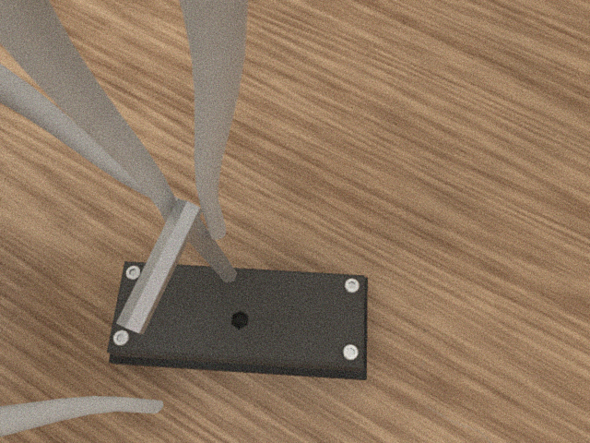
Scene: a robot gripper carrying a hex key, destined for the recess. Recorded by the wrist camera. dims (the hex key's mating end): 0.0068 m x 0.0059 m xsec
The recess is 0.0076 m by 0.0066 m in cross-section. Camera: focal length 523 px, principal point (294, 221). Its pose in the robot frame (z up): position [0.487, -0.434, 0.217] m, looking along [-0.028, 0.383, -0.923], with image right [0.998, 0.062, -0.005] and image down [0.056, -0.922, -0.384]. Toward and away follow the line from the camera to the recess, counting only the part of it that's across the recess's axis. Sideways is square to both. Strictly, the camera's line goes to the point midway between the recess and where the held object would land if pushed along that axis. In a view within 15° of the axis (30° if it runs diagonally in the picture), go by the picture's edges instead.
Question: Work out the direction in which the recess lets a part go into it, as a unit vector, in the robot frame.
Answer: [0.00, 0.00, -1.00]

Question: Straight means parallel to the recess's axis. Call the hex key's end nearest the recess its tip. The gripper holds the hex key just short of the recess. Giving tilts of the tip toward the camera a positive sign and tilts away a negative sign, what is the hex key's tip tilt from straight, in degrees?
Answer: -6°

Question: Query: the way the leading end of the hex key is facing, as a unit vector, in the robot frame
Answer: [0.00, 0.12, -0.99]

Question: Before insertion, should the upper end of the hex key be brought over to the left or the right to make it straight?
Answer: right

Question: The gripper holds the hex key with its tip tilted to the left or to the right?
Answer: The tip is tilted to the right.

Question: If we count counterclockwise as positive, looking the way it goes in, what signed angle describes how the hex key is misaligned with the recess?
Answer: -19°

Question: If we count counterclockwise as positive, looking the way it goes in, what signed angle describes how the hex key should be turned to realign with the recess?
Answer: 19°
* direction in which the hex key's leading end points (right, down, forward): [0.01, 0.27, 0.96]

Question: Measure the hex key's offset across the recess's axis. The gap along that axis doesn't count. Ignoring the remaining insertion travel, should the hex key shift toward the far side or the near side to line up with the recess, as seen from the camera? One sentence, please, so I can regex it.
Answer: It should shift toward the near side.

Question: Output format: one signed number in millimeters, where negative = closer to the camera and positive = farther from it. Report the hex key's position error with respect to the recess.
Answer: 16

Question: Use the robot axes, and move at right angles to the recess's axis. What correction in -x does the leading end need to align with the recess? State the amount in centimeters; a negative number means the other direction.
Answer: -0.5
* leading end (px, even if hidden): (229, 274)
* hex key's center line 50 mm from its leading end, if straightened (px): (209, 227)

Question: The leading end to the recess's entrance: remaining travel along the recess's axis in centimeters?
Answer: Unclear from nearly end-on: probably 0.2 to 2.5 cm. A look from the side would help.
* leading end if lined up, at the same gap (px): (236, 313)
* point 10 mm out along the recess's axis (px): (237, 314)
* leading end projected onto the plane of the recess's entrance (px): (232, 282)

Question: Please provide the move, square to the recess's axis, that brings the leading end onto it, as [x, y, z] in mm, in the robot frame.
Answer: [4.7, -15.2, 0.0]
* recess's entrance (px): (239, 319)
